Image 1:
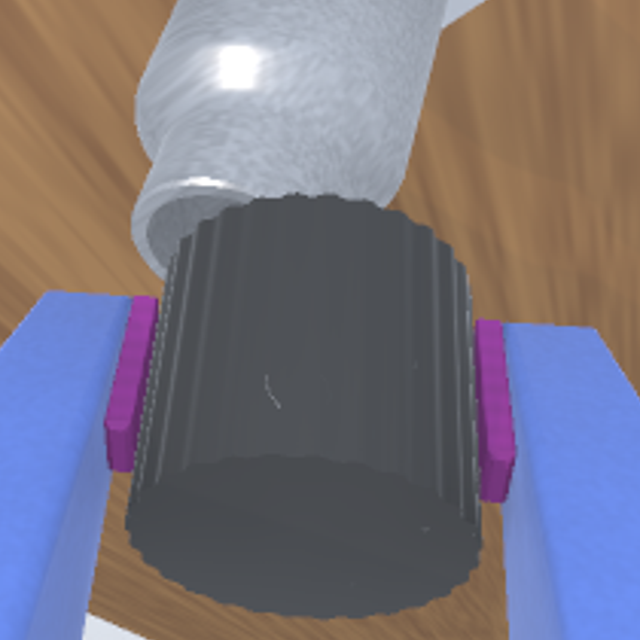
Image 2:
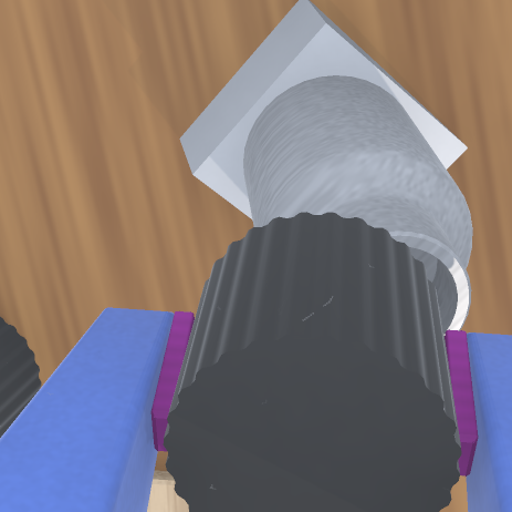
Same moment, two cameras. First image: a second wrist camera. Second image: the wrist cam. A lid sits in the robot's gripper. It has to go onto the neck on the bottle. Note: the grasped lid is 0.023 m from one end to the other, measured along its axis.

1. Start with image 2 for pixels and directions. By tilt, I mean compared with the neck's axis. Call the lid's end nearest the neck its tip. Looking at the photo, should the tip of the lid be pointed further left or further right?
It should be pointed further left.
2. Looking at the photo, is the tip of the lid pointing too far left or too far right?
It's pointing too far right.
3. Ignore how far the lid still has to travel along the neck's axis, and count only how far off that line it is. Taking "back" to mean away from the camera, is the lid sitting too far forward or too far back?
too far forward
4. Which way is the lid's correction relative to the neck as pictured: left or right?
Right
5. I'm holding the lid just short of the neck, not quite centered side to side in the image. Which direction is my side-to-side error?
Leftward.
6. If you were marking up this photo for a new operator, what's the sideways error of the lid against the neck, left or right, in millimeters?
Left, 7.9 mm
